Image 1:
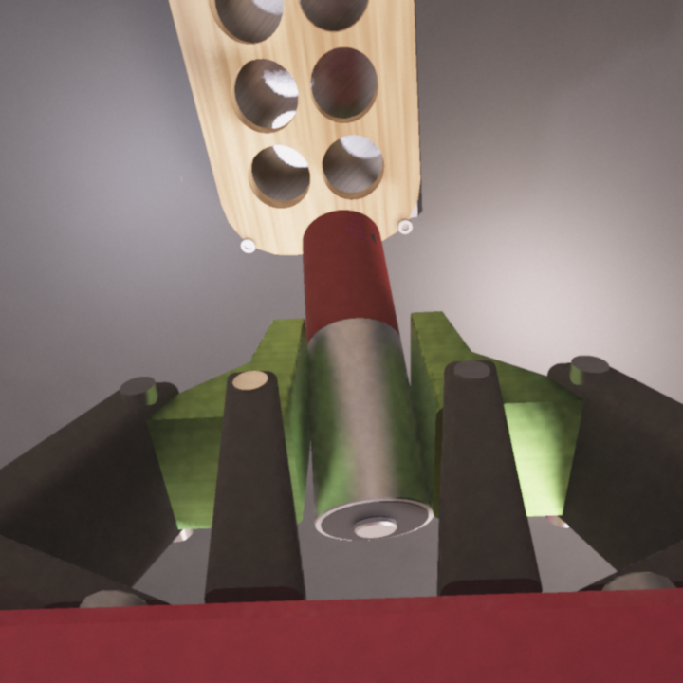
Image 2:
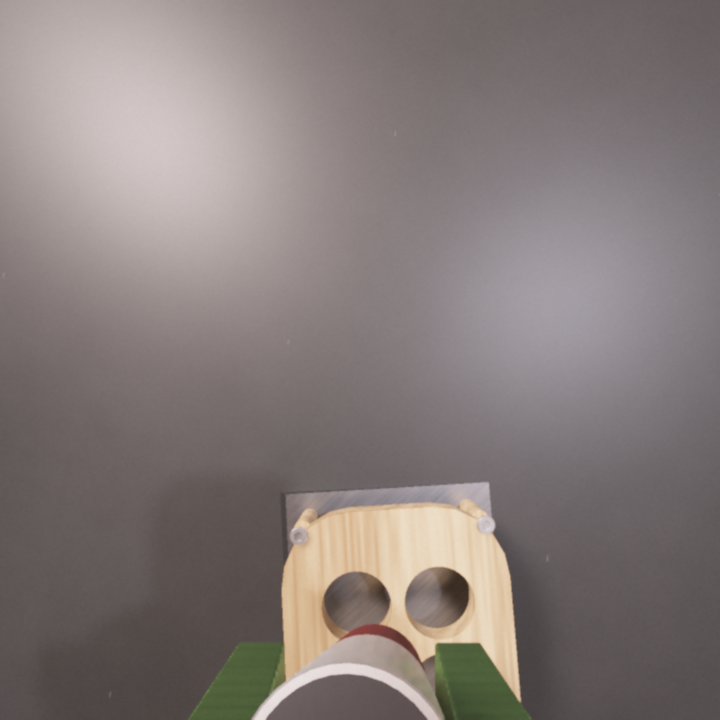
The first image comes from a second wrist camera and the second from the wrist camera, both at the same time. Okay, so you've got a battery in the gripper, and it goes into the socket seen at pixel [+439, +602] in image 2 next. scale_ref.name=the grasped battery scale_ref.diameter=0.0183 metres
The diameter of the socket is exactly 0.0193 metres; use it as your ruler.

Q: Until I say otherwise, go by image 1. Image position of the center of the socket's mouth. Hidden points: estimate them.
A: (279, 178)
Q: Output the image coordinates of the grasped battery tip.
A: (341, 241)
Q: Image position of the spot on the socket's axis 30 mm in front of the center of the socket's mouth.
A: (269, 211)
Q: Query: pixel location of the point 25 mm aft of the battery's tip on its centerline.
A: (351, 323)
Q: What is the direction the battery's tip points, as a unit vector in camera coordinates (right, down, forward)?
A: [-0.08, -0.78, 0.62]
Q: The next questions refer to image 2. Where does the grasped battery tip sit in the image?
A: (375, 678)
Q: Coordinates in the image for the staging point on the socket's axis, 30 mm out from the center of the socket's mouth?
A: (458, 651)
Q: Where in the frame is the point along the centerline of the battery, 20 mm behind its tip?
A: (370, 697)
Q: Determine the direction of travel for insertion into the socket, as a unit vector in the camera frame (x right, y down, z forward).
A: [0.01, 0.10, 1.00]
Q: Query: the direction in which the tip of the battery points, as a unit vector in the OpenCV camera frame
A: [0.06, 0.40, 0.91]
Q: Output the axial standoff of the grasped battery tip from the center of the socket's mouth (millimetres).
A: 47.1
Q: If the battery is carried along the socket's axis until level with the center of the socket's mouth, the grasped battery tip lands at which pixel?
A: (372, 593)
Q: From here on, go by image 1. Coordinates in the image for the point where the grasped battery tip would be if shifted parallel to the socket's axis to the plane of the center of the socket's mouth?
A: (339, 182)
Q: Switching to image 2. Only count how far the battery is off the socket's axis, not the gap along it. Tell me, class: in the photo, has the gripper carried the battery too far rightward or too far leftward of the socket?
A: It has carried it too far leftward.
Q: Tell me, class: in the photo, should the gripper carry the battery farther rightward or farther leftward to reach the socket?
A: It should carry it farther rightward.
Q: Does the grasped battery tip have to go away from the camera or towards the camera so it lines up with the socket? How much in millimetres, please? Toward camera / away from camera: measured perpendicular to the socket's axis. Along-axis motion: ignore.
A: 6.1 mm away
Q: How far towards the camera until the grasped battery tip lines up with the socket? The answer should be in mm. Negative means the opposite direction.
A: -6.1
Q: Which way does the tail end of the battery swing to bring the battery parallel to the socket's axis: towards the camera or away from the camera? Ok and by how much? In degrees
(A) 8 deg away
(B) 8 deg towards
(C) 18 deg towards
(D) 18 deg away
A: D
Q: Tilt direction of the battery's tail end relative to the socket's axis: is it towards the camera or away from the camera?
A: towards
